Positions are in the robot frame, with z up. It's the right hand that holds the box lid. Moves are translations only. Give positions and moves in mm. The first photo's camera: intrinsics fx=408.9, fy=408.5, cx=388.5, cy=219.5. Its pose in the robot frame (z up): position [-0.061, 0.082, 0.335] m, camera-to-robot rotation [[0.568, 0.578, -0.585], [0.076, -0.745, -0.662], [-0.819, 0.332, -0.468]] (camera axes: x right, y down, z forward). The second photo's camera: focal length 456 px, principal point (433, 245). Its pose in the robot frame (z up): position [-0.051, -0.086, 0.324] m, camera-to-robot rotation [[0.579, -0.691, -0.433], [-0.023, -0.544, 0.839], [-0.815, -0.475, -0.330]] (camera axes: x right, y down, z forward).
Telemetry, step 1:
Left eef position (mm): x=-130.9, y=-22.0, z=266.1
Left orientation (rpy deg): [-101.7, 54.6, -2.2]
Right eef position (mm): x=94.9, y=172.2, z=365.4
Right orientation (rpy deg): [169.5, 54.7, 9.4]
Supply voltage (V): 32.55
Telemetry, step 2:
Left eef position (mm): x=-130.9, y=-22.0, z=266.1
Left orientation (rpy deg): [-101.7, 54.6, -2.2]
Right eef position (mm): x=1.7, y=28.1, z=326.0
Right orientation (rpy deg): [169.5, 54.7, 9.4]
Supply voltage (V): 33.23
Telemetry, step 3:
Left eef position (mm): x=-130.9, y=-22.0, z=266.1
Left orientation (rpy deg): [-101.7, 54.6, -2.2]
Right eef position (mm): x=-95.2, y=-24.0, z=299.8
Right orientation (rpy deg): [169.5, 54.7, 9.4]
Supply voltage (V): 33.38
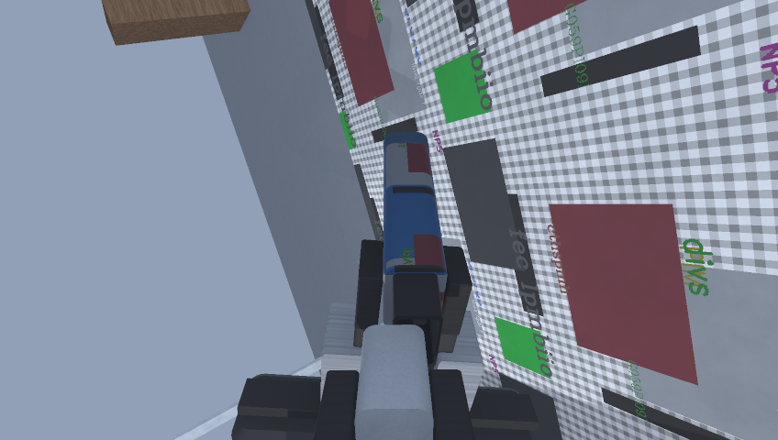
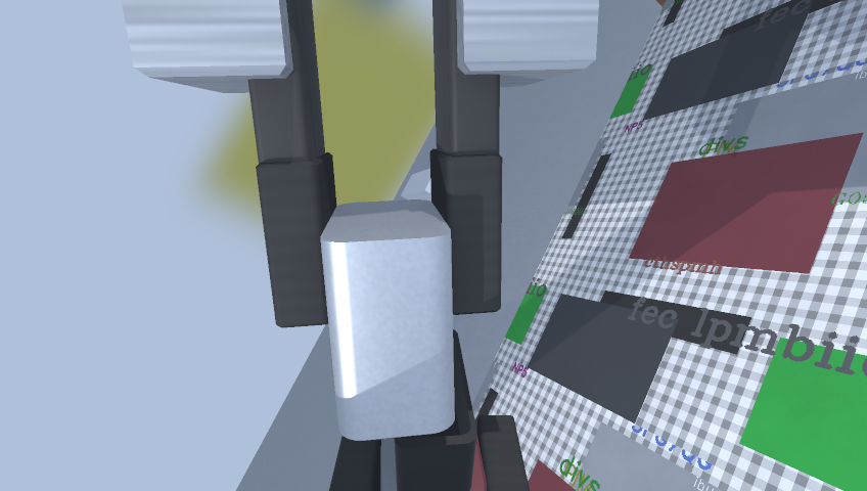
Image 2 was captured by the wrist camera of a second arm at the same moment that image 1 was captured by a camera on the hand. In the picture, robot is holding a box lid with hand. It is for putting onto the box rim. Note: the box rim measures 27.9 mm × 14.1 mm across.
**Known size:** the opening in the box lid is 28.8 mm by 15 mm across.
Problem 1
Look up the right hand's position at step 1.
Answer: x=94.9, y=172.2, z=365.4
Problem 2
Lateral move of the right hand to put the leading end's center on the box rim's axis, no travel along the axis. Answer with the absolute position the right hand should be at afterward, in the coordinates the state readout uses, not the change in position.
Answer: x=-91.7, y=-19.4, z=294.6
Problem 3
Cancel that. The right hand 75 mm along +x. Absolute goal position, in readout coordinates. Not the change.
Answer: x=-20.2, y=-24.0, z=299.8
